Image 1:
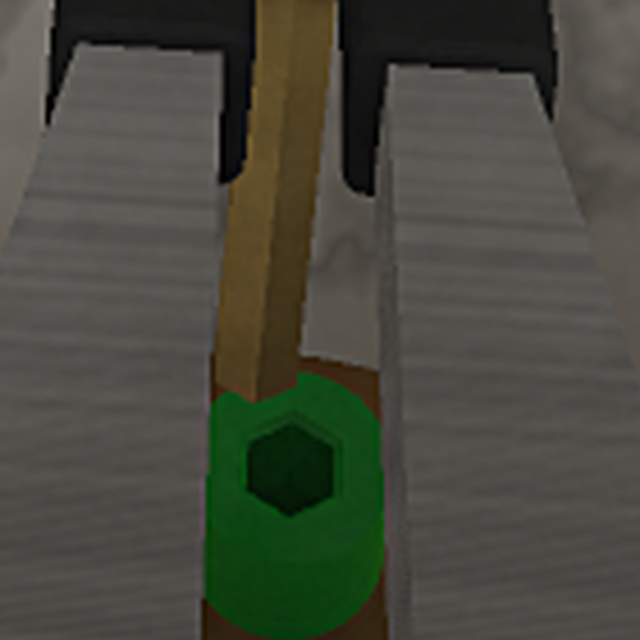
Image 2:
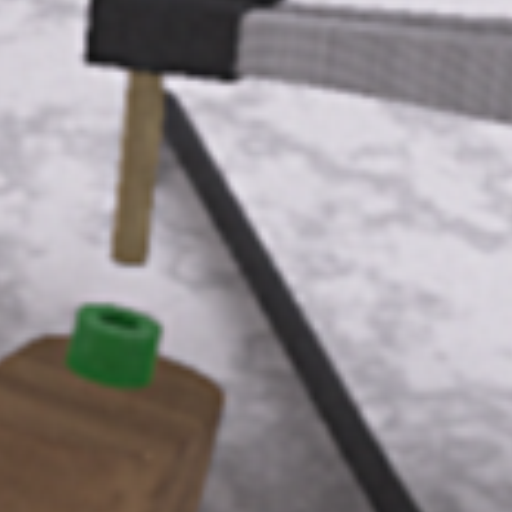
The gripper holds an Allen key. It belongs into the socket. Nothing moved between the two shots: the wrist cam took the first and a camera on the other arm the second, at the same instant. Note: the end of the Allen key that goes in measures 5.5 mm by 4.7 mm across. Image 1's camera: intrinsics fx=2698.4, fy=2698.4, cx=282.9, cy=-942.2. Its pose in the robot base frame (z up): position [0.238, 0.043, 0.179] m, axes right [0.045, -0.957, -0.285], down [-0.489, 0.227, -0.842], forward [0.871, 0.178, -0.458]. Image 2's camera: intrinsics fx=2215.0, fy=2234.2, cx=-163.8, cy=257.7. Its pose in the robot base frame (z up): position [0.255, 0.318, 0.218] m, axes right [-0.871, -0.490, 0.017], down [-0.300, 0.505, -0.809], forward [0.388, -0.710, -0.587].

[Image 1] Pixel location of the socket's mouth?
[290, 464]
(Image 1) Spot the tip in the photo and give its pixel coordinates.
[254, 368]
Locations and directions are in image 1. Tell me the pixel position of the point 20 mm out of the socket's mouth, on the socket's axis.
[306, 243]
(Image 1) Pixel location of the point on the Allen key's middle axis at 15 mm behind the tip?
[274, 165]
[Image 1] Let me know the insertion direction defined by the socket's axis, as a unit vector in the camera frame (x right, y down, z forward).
[-0.04, 0.87, 0.49]
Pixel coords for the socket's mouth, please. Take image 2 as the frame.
[120, 319]
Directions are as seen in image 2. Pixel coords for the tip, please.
[128, 263]
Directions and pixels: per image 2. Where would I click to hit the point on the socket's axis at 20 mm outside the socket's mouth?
[152, 179]
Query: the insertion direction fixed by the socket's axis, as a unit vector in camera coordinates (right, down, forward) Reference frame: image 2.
[-0.18, 0.93, 0.32]
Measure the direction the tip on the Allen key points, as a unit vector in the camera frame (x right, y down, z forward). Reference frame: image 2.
[-0.06, 0.97, 0.24]
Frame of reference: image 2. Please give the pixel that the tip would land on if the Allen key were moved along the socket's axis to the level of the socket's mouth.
[114, 324]
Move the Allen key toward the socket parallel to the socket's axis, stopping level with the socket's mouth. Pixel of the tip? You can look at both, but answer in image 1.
[249, 462]
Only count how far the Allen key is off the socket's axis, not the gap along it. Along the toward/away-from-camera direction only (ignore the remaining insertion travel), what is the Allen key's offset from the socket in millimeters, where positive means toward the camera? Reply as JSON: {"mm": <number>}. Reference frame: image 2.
{"mm": 2}
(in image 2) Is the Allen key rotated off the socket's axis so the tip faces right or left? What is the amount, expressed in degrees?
7 degrees right
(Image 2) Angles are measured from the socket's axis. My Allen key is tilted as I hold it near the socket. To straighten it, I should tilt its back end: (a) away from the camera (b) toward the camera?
b
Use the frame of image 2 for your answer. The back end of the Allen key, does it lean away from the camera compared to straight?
Yes
